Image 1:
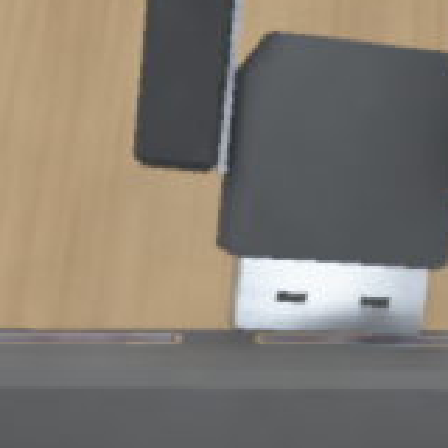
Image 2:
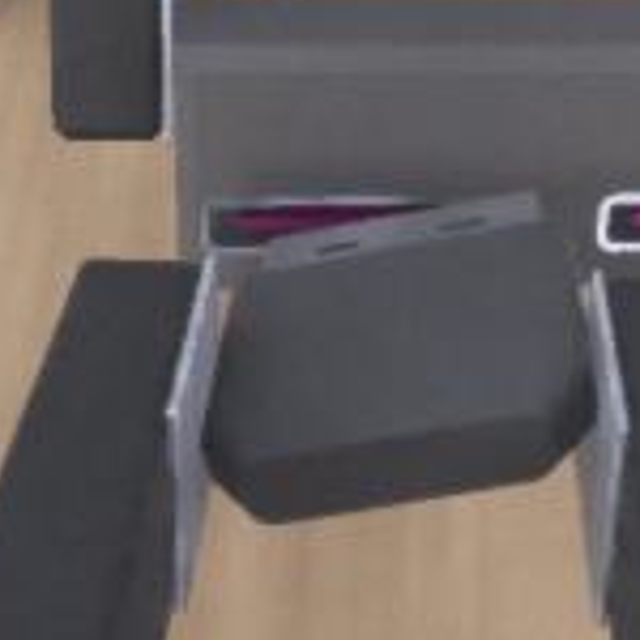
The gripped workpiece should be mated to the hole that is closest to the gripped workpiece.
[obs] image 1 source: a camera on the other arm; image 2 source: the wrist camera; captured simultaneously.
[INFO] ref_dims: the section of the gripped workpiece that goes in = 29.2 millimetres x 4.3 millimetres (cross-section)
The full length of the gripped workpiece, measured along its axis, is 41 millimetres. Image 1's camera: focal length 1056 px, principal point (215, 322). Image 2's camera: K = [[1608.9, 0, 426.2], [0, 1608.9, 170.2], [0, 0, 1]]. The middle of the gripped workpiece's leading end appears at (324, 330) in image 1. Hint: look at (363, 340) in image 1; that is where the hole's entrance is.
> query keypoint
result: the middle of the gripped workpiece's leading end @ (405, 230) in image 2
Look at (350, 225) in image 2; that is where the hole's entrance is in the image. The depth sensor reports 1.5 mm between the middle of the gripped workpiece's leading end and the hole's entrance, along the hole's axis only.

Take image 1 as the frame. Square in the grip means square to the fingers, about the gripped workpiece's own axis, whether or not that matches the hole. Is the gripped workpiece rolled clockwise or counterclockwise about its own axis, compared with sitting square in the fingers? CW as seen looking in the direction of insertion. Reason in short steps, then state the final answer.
Across its leading end, its midline runs from (229, 326) to (414, 334)
Square in the fingers, that would run from (225, 320) to (422, 340)
So it's rolled about 14° counterclockwise
Answer: counterclockwise
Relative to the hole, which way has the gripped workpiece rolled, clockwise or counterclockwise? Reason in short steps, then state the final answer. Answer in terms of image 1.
Across its leading end, its midline runs from (229, 326) to (414, 334)
Matched to the hole, that would run from (225, 320) to (422, 340)
So it's rolled about 14° counterclockwise
Answer: counterclockwise
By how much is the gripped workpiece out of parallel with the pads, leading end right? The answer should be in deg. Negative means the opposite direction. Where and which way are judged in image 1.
0
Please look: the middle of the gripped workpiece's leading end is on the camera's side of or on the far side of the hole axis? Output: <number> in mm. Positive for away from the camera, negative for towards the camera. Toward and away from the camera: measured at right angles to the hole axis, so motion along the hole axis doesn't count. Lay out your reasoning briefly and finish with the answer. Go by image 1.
Image 1: leading end at (324, 330), hole at (363, 340)
Image 2: leading end at (405, 230), hole at (350, 225)
Let g be the gap along the axis, d the offset away from image 1's camera, and s the offset to the right in image 1
s ≈ -5.7 mm
In image 1 it looks 1.2 mm out along the axis: 0.98 g + 0.22 d = 1.2
In image 2 it looks 1.1 mm out along the axis: 0.49 g + 0.85 d - 0.2 s = 1.1
Solving: g = 1.4 mm, d = -0.9 mm
Answer: -0.9
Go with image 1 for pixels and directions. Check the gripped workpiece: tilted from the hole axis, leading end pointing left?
yes
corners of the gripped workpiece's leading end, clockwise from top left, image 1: (225, 322), (408, 331), (421, 337), (233, 329)
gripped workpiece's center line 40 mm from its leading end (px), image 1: (359, 51)
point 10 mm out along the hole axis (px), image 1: (365, 273)
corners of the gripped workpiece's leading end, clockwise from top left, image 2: (267, 238), (537, 187), (544, 223), (277, 272)
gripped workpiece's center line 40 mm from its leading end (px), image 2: (396, 462)
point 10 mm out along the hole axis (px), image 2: (354, 273)
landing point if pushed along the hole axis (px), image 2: (404, 223)
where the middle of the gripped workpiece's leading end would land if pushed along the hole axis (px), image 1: (324, 340)
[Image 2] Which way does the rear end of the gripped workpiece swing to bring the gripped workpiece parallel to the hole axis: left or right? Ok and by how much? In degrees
right, 5°
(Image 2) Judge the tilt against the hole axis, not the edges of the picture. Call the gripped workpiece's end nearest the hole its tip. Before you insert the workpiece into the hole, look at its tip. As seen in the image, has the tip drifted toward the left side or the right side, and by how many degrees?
The right side, 5 degrees
